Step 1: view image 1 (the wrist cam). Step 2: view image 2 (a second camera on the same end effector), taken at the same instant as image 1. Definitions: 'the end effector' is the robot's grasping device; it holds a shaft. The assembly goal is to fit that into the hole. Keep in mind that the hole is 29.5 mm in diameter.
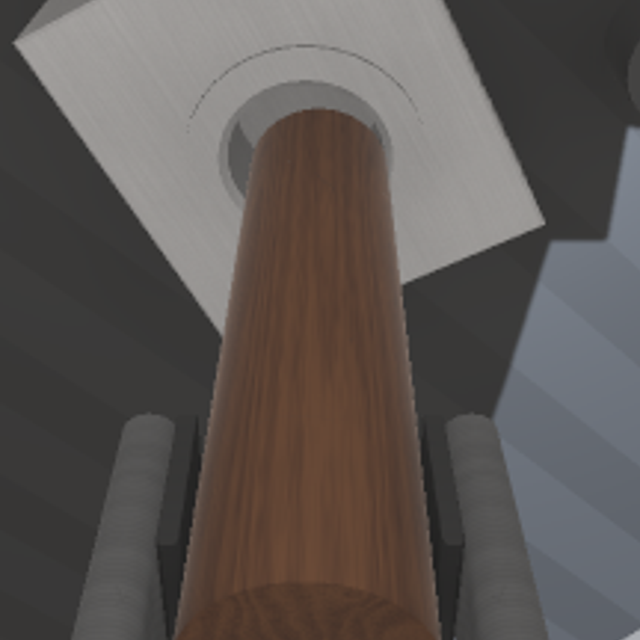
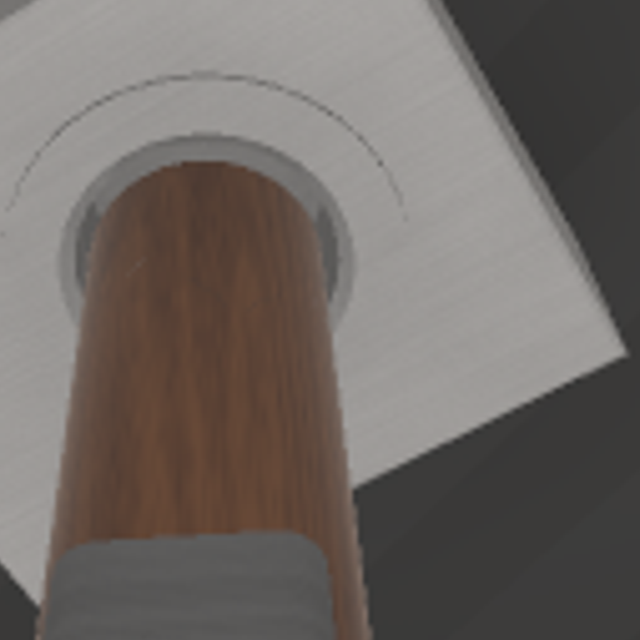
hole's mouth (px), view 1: (305, 161)
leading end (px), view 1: (319, 170)
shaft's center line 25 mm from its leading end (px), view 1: (317, 244)
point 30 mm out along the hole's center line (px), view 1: (304, 248)
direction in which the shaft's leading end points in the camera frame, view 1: [0.02, -0.48, 0.88]
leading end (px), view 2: (205, 266)
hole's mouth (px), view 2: (206, 271)
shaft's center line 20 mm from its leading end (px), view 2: (205, 365)
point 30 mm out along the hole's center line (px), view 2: (205, 420)
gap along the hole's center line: 3 mm
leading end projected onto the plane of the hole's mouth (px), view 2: (205, 251)
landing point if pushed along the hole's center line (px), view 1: (318, 162)

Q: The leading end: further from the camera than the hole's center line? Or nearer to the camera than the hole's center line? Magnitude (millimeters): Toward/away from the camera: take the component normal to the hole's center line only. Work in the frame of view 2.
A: 2 mm nearer
